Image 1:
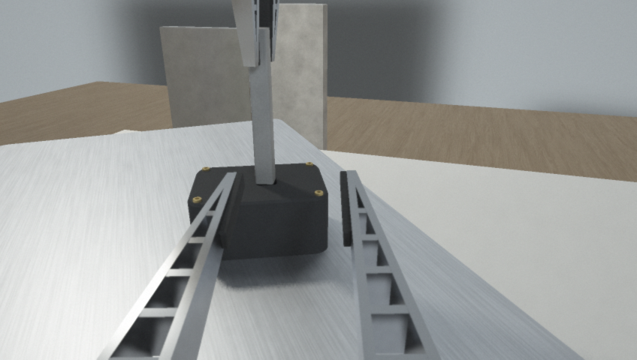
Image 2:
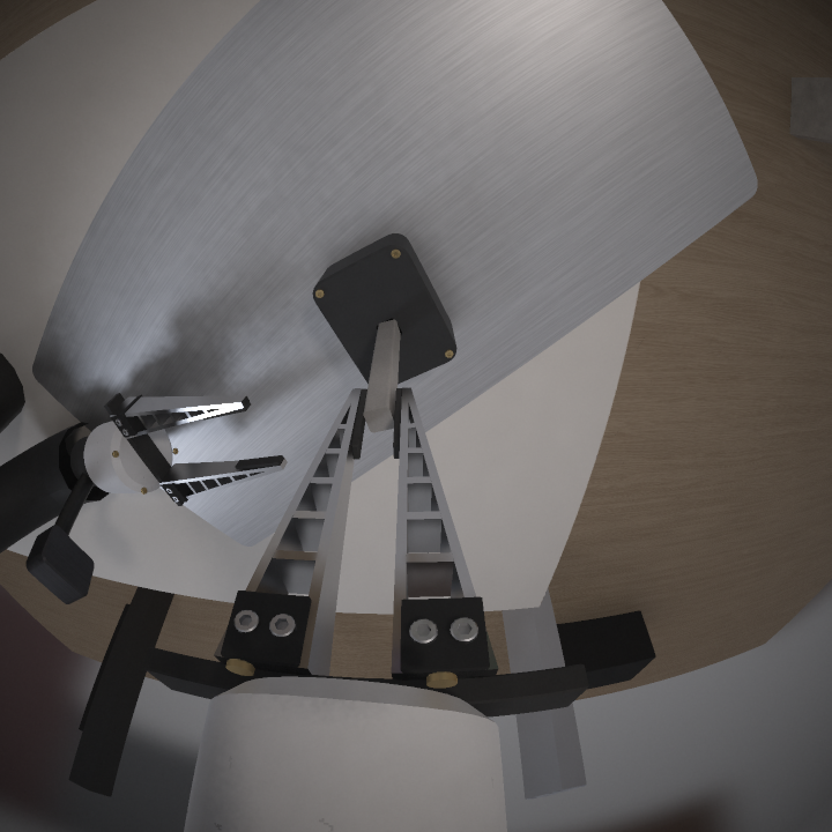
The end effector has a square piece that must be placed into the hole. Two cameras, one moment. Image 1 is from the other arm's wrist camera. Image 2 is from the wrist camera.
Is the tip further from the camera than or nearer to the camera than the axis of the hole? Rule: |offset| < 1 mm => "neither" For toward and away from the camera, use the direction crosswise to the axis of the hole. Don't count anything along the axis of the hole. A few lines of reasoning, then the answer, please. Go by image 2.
Image 2: tip at [389, 329], hole at [389, 330]
Image 1: tip at [265, 180], hole at [266, 181]
Let g be the gap along the axis, d the offset away from image 2's camera, and s the offset to the right in image 2
s ≈ 0.1 mm
In image 2 it looks -0.4 mm out along the axis: 0.41 g + 0.91 d = -0.4
In image 1 it looks 0.3 mm out along the axis: 0.93 g - 0.21 d + 0.31 s = 0.3
Solving: g = 0.2 mm, d = -0.5 mm
Answer: neither
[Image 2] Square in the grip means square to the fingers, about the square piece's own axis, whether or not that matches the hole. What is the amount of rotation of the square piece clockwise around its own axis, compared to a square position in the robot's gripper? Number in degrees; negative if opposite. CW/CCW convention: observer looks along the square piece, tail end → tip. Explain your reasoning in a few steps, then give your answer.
Across its tip, its midline runs from [380, 331] to [398, 327]
Square in the fingers, that would run from [380, 329] to [398, 329]
So it's rolled about 14° anticlockwise
Answer: -14
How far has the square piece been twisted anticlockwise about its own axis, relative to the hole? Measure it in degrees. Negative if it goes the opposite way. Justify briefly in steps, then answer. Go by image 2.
Across its tip, its midline runs from [380, 331] to [398, 327]
Matched to the hole, that would run from [381, 333] to [397, 325]
So it's rolled about 12° clockwise
Answer: -12
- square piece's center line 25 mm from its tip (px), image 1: [263, 138]
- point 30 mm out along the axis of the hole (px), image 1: [263, 129]
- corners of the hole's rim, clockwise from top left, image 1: [256, 178], [276, 177], [277, 184], [256, 185]
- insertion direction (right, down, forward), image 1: [0.00, 0.92, 0.39]
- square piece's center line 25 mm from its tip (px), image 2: [387, 350]
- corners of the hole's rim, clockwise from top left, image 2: [374, 326], [393, 317], [403, 334], [385, 343]
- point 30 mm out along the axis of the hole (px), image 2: [386, 356]
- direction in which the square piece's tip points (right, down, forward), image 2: [0.00, -0.55, 0.83]
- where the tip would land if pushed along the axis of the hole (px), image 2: [389, 329]
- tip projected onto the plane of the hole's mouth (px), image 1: [265, 181]
